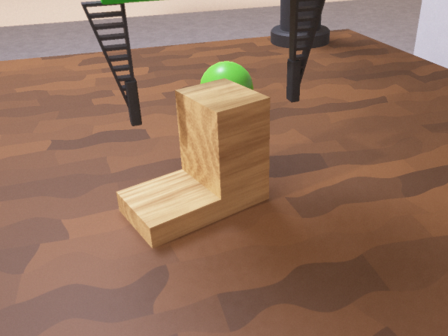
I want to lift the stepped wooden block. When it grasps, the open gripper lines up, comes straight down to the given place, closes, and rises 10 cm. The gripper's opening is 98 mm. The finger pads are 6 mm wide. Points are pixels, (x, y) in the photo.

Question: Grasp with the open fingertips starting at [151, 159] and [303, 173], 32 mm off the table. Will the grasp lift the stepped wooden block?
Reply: No
